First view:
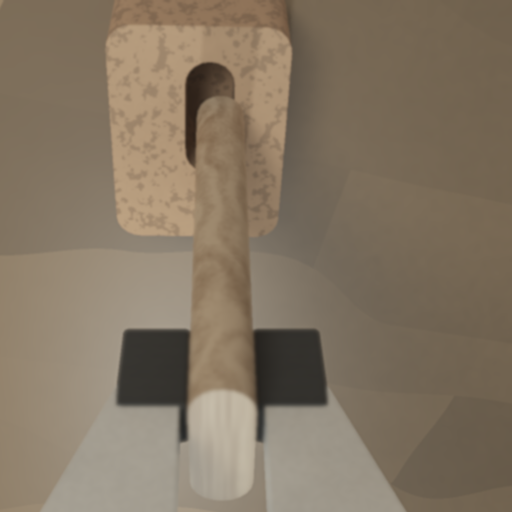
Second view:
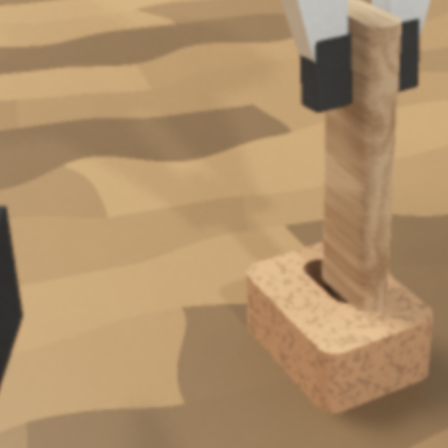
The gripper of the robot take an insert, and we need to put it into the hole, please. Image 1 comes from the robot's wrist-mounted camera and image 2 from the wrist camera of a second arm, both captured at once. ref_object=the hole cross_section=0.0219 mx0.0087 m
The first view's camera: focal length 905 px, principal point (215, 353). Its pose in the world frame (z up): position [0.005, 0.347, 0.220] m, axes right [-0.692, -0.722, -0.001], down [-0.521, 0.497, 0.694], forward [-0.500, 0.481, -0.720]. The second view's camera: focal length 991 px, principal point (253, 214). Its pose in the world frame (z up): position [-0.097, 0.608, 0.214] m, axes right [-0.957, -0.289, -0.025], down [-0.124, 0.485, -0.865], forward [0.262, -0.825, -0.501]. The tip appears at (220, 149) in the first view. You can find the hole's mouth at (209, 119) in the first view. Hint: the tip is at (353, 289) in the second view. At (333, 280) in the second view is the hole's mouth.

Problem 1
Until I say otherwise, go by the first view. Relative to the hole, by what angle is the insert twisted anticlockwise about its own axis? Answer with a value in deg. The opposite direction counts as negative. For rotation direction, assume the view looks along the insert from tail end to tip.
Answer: 1
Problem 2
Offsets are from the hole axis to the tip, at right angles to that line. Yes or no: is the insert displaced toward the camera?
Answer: No
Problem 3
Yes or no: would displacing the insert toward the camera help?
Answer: Yes
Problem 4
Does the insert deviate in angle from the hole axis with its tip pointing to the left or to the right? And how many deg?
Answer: 0 degrees
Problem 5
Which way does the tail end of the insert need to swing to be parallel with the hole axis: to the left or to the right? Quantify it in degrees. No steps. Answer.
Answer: 0 degrees
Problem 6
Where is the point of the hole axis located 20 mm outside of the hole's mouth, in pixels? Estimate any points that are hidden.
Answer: (208, 182)
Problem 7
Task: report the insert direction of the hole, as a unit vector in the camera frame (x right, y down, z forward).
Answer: [0.00, -0.69, 0.72]
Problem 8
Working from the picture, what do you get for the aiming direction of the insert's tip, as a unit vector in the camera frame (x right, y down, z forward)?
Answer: [0.00, -0.69, 0.72]
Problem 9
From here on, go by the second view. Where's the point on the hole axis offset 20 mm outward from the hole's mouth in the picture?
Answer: (334, 211)
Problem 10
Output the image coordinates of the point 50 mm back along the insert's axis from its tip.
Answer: (359, 103)
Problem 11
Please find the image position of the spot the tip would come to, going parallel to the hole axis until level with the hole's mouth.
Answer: (353, 290)
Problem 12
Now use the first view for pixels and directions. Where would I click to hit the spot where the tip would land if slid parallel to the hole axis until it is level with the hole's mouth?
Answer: (220, 149)
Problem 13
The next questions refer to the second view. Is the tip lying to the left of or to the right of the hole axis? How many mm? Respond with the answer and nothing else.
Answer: right, 5.1 mm
